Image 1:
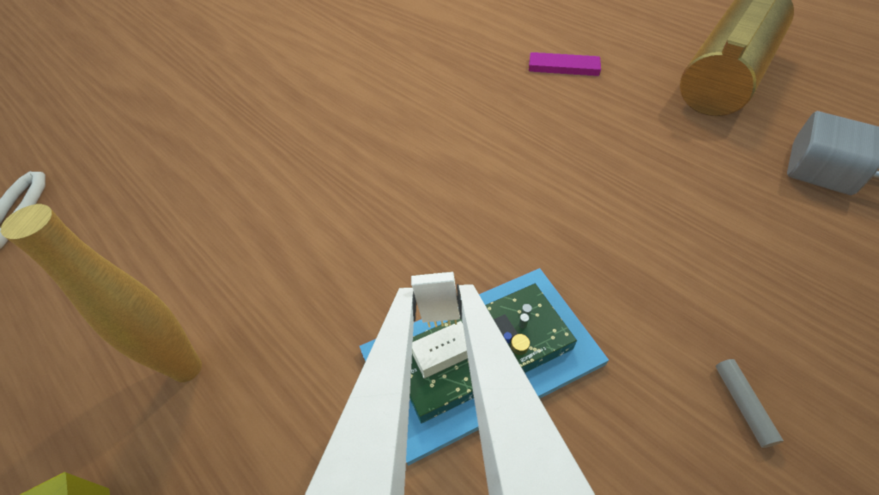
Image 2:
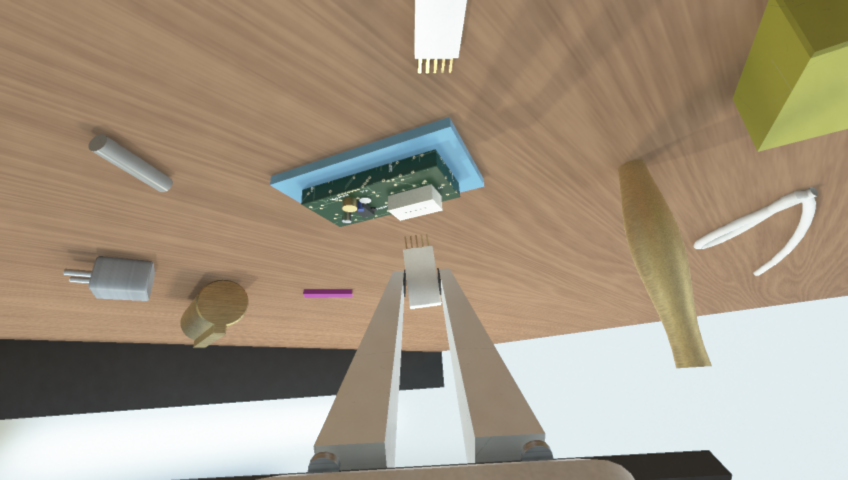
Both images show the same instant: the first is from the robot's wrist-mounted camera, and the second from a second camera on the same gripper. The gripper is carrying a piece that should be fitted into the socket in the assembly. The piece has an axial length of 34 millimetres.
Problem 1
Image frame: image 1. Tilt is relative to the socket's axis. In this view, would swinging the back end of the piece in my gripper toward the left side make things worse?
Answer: Yes
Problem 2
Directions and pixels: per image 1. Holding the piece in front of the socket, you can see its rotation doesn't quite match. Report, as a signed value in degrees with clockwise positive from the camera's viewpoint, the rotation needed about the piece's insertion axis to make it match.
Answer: -23 degrees
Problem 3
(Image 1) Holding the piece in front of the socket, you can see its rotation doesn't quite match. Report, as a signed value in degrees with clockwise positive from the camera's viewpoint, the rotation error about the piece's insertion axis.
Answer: +23 degrees
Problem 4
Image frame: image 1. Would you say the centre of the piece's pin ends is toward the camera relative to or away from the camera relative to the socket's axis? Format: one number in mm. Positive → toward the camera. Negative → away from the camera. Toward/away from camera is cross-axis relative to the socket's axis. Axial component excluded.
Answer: -2
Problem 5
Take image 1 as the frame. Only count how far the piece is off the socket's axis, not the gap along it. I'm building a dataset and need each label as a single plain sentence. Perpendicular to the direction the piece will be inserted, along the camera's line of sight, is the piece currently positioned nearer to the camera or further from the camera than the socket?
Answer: It is positioned further from the camera.
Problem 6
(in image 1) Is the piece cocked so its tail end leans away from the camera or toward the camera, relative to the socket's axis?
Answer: toward
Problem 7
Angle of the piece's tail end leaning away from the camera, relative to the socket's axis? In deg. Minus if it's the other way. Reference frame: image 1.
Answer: -2
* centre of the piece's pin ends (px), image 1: (442, 325)
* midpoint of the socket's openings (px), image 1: (442, 344)
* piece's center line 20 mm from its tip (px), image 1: (437, 299)
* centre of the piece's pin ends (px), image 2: (415, 235)
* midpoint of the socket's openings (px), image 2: (415, 210)
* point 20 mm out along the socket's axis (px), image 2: (417, 249)
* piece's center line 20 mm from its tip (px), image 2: (421, 275)
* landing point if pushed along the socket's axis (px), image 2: (414, 212)
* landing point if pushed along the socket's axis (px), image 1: (443, 339)
